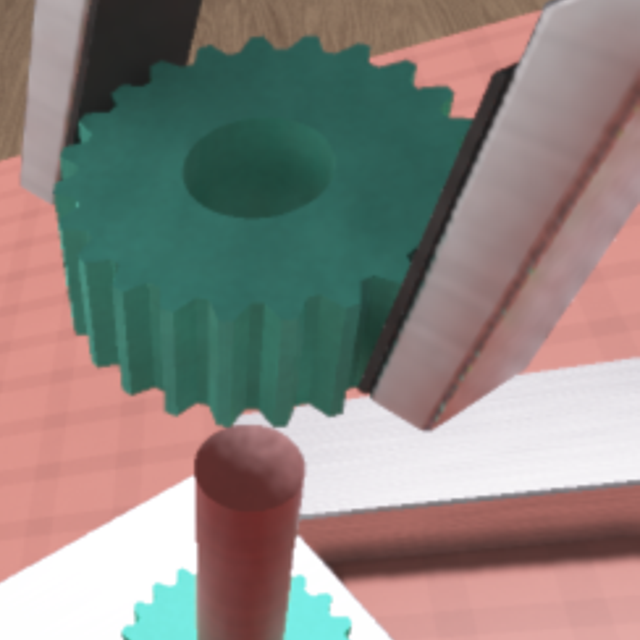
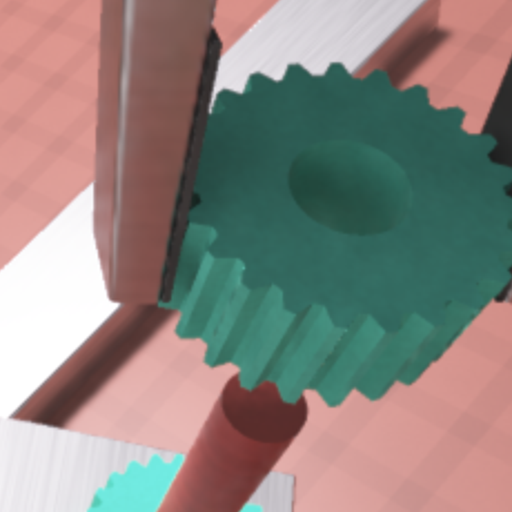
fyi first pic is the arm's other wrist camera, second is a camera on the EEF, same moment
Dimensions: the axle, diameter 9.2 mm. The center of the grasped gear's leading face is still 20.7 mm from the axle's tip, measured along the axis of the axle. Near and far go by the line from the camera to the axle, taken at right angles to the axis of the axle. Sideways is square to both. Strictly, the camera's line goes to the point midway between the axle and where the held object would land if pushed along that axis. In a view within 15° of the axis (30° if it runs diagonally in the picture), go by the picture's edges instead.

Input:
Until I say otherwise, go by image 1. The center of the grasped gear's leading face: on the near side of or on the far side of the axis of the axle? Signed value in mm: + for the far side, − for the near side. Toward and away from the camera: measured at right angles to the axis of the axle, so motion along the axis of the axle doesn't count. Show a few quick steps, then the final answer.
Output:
Image 1: leading end at (252, 280), axle at (248, 467)
Image 2: leading end at (301, 272), axle at (264, 404)
Let g be the gap along the axis, d the offset away from image 1's camera, and s the offset to the right in image 1
s ≈ -0.5 mm
In image 1 it looks 14.1 mm out along the axis: 0.54 g + 0.84 d = 14.1
In image 2 it looks -3.5 mm across the axis (right is positive): -0.96 d + 0.27 s = -3.5
Solving: g = 20.7 mm, d = 3.5 mm
Answer: +3.5
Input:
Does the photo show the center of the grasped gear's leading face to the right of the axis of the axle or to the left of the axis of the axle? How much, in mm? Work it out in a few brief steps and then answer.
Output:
Leading end at (252, 280), axle at (248, 467)
Gap along the axis ≈ 20.7 mm
Pushed straight on, it lands at (244, 434)
Its miss has a component of 5.6 px left
Scale that way ≈ 12.01 px/mm
Offset = 5.6 / 12.01 = 0.5 mm
Answer: 0.5 mm left
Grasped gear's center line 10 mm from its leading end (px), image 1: (256, 183)
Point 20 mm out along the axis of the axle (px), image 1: (256, 321)
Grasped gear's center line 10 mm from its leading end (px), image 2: (342, 199)
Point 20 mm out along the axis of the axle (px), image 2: (331, 299)
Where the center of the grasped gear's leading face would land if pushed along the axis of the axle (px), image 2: (237, 385)
